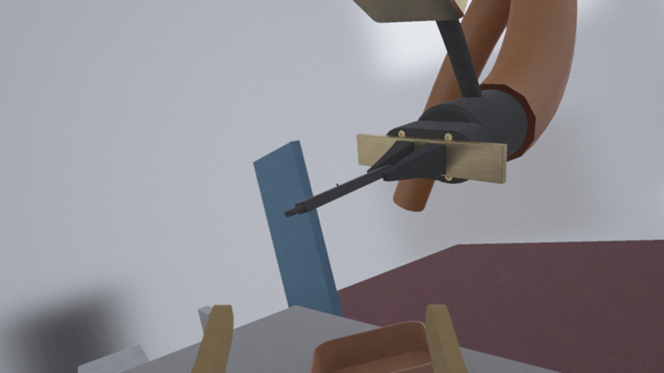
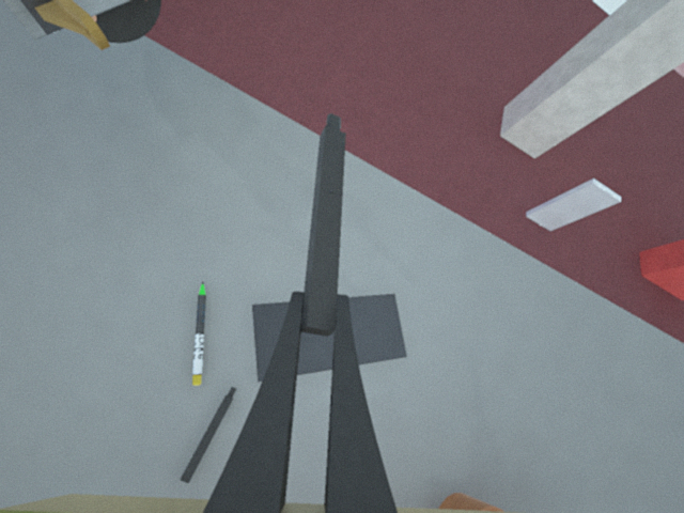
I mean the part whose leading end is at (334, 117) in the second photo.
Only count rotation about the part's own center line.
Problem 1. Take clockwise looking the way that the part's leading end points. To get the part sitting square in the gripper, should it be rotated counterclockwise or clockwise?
counterclockwise
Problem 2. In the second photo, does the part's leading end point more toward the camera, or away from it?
away
